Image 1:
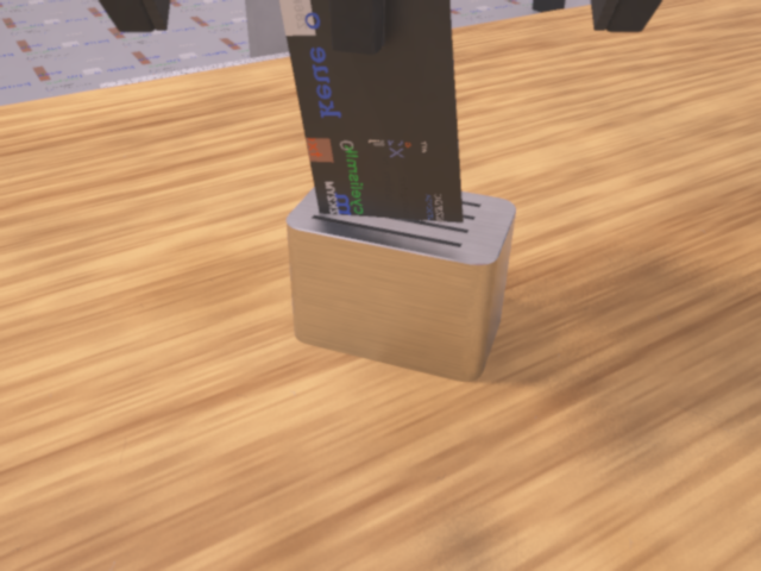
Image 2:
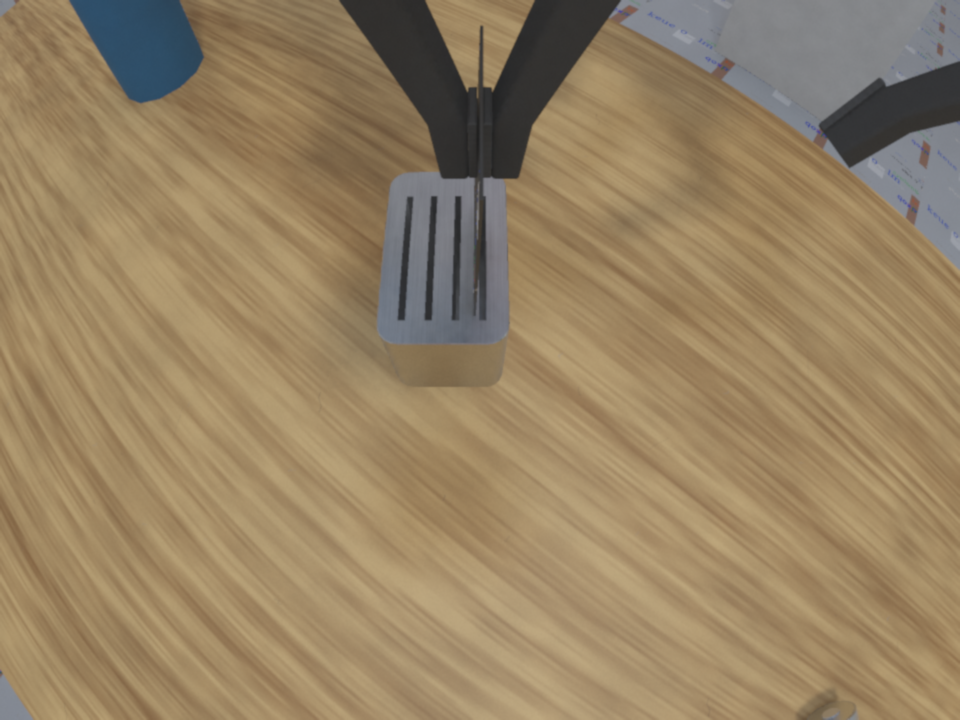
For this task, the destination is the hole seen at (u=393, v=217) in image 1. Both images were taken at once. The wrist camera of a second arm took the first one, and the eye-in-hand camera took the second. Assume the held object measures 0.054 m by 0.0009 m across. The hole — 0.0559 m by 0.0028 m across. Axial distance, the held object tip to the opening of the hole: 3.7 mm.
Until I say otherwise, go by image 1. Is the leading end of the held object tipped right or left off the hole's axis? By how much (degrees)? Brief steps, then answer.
Leading end at (388, 217)
50 mm back along its center line: (371, 79)
If it were straight, that would be at (392, 79)
The difference has a component of 21.0 px left
At about 3.18 px/mm, that's 21.0 / 3.18 = 6.6 mm
Its top leans asin(6.6 / 50) = 8° that way, so its leading end points right
Answer: 8 degrees right
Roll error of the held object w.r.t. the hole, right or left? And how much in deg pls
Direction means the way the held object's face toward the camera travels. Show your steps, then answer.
Across its leading end, its midline runs from (323, 213) to (459, 222)
Matched to the hole, that would run from (323, 213) to (459, 222)
So it's rolled about 0°
Answer: 0 degrees
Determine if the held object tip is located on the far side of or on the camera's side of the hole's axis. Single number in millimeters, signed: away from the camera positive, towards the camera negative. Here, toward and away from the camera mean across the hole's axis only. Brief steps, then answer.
Image 1: leading end at (388, 217), hole at (393, 217)
Image 2: leading end at (474, 247), hole at (456, 253)
Let g be the gap along the axis, d the offset away from image 1's camera, and s the offset to the right in image 1
s ≈ -1.6 mm
In image 1 it looks -0.2 mm out along the axis: 0.86 g + 0.5 d = -0.2
In image 2 it looks 6.9 mm across the axis (right is positive): -0.97 d - 0.24 s = 6.9
Solving: g = 3.7 mm, d = -6.7 mm
Answer: -6.7
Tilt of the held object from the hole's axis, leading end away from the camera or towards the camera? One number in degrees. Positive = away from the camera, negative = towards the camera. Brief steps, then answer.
Leading end at (388, 217)
50 mm back along its center line: (371, 79)
If it were straight, that would be at (392, 79)
The difference has a component of 1.3 px away from the camera
At about 1.12 px/mm, that's 1.3 / 1.12 = 1.2 mm
Its top leans asin(1.2 / 50) = 1° that way, so its leading end points towards the camera
Answer: -1
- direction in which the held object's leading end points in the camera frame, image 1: [0.12, 0.82, 0.56]
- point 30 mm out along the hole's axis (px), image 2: (454, 208)
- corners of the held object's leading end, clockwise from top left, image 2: (474, 189), (476, 189), (475, 312), (473, 312)
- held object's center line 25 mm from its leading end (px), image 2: (476, 217)
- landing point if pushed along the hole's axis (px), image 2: (474, 252)
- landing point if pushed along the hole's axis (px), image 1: (388, 226)
